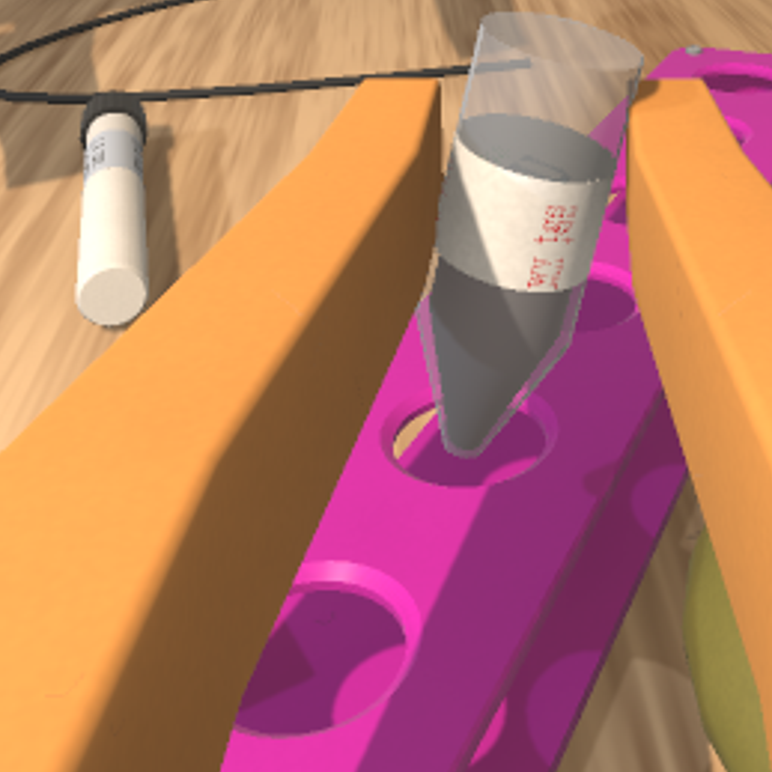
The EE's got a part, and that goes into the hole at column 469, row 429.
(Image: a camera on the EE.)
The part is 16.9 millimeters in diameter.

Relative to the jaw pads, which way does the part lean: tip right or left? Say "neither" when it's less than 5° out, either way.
Left
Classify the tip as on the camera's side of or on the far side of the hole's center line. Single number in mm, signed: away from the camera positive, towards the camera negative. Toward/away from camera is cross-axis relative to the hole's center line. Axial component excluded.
-16.6
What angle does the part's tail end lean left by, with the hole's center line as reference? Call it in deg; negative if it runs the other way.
-14
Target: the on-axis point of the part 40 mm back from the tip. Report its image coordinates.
(547, 102)
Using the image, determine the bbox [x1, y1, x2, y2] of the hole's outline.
[392, 386, 546, 478]
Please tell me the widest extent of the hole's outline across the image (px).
154 px
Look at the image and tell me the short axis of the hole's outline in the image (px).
92 px
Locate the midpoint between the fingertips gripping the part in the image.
(534, 144)
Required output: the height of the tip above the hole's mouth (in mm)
9.3 mm
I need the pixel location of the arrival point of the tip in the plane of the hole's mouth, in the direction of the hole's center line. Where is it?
(464, 520)
